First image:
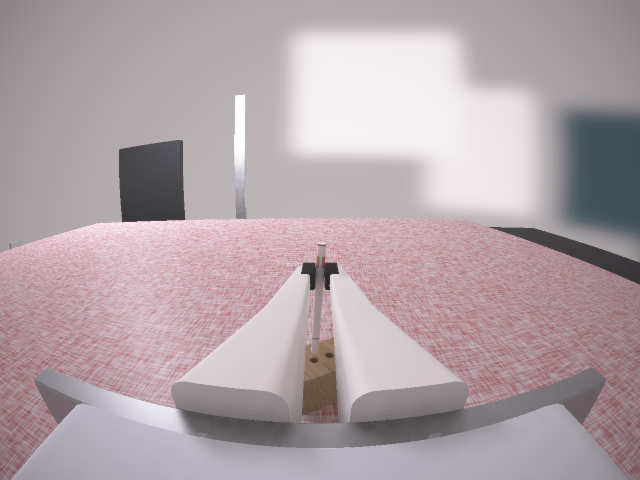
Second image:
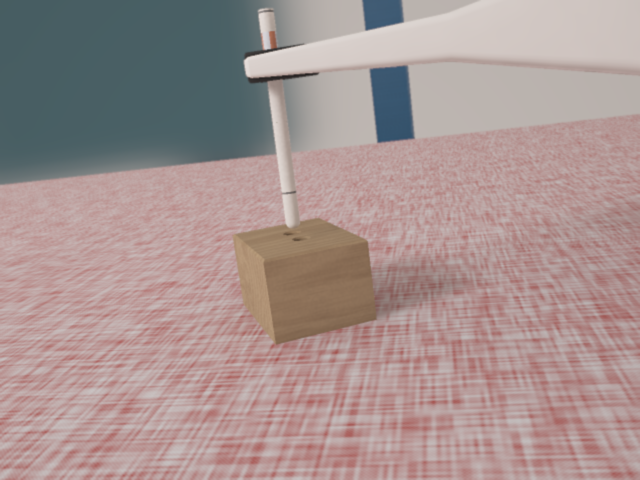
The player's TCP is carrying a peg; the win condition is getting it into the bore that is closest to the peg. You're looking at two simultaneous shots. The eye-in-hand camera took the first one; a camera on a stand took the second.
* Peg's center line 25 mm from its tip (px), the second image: (283, 147)
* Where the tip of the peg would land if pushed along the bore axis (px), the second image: (295, 238)
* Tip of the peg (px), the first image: (314, 353)
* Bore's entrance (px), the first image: (314, 359)
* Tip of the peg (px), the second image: (293, 228)
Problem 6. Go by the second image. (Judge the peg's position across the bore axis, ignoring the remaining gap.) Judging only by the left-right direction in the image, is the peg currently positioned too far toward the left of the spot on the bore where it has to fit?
Yes
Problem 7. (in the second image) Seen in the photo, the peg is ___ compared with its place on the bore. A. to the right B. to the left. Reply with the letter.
B
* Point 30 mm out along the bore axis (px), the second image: (287, 141)
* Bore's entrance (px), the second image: (301, 238)
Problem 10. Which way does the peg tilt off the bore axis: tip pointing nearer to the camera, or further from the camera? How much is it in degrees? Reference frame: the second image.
3° nearer
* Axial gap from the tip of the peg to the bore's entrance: 3 mm
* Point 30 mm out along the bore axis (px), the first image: (314, 314)
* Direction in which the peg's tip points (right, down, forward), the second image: [0.12, 0.98, 0.17]
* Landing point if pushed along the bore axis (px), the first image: (314, 358)
